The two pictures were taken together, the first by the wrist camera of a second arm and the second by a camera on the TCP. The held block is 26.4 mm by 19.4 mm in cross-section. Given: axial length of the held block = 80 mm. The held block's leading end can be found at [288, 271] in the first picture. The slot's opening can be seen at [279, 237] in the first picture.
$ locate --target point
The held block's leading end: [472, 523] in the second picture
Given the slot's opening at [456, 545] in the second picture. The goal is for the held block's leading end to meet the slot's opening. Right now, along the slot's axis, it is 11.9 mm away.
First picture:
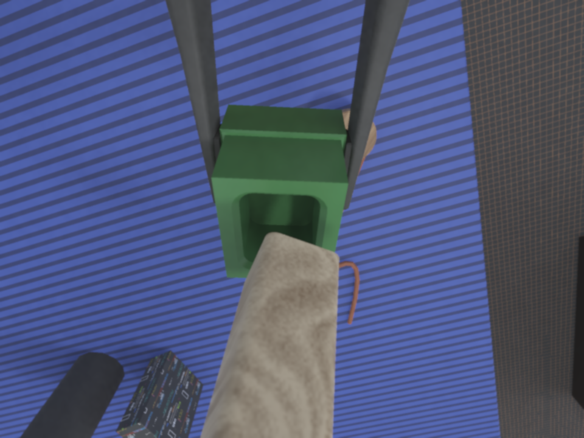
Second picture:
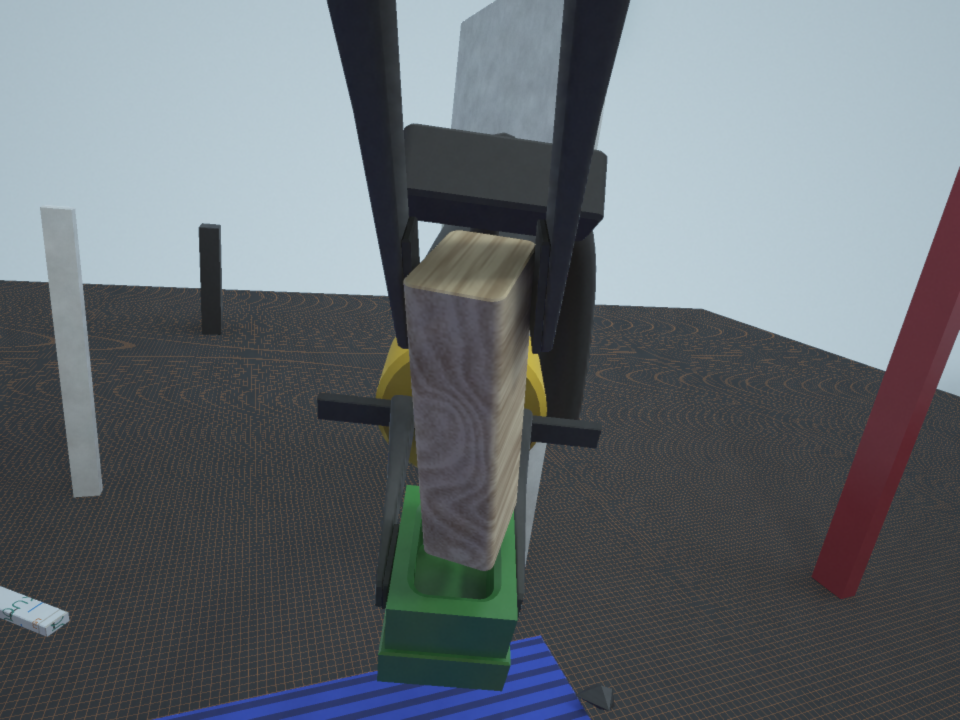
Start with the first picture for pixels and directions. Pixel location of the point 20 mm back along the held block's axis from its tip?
[276, 341]
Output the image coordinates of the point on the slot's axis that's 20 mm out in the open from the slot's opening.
[275, 295]
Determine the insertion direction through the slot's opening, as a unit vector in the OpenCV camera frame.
[0.02, -0.69, 0.72]
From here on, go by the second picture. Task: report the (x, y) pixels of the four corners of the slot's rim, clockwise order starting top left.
[423, 501], [495, 508], [495, 597], [411, 589]
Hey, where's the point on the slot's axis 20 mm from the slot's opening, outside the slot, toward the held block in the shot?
[464, 501]
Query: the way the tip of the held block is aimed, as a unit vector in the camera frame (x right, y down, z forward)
[-0.01, 0.81, 0.59]
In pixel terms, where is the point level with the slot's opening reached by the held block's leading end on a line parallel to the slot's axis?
[467, 549]
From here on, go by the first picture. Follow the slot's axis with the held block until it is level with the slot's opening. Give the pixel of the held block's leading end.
[289, 239]
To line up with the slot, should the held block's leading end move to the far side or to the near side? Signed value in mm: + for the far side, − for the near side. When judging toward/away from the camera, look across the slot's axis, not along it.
-1
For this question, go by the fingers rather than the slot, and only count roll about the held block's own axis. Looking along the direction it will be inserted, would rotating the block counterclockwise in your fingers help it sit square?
Yes
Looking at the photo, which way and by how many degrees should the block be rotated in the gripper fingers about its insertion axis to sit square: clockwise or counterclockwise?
counterclockwise, 18°
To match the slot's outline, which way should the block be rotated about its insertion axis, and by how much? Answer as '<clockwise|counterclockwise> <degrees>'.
counterclockwise 18
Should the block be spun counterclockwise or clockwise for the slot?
Counterclockwise
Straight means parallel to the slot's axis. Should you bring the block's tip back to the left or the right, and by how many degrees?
The left, 6°
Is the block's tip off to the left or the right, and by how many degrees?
The right, 6°
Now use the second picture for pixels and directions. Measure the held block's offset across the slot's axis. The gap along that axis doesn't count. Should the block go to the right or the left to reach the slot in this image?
The left
